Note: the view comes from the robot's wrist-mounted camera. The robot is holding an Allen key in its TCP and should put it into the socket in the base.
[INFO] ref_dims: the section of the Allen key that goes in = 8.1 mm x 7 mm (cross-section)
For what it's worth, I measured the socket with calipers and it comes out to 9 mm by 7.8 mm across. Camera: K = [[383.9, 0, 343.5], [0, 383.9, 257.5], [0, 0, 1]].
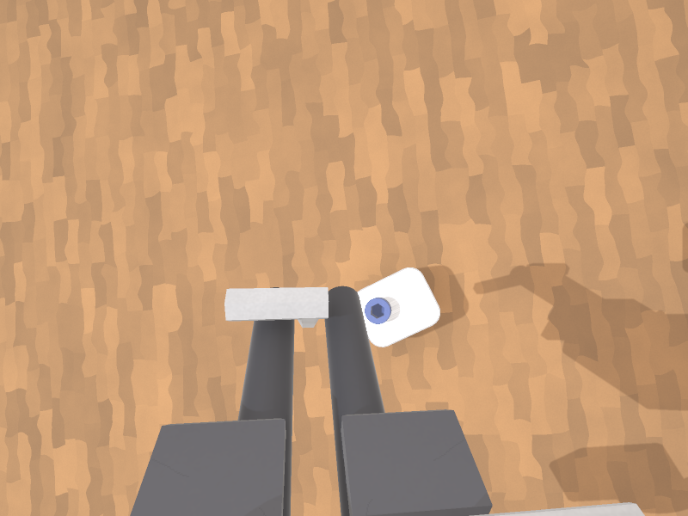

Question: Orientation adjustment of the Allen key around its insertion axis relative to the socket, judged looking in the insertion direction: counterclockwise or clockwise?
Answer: counterclockwise

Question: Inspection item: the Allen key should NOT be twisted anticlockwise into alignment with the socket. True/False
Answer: False

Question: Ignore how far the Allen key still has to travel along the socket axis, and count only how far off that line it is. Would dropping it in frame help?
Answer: Yes

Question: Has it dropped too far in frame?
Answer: No

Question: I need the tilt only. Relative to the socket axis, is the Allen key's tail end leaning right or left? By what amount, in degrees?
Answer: right, 15 degrees

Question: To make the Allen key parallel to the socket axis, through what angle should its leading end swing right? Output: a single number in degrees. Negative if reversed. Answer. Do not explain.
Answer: 15

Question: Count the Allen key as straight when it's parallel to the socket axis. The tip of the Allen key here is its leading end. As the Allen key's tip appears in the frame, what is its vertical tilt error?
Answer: Tip tilted down

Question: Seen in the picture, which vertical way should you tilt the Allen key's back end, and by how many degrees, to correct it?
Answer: Down, 9°

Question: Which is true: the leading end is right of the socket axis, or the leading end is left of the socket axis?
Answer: left

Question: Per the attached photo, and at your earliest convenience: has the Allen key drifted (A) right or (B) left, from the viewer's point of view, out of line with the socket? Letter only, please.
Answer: B

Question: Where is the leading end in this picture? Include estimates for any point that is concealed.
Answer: (307, 318)

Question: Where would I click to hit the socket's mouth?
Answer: (377, 311)

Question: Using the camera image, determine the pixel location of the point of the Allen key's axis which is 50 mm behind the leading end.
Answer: (310, 305)

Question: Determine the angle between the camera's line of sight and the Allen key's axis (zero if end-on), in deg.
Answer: 4 degrees

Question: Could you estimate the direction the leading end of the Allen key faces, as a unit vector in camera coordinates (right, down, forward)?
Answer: [-0.10, 0.22, 0.97]

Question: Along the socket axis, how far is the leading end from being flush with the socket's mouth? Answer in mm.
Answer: Hard to tell from nearly end-on: roughly 78 to 102 mm. A side view would help.

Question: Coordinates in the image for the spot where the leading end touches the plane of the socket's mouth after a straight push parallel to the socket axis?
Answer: (346, 305)

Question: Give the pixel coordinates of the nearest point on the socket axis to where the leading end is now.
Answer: (357, 327)
